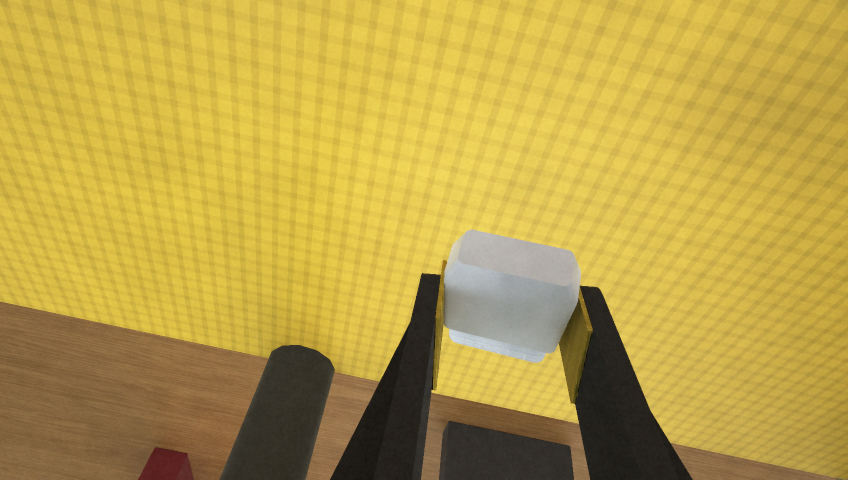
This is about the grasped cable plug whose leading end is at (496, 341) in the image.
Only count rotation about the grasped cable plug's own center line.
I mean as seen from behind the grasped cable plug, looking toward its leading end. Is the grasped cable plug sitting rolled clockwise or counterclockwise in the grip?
Clockwise
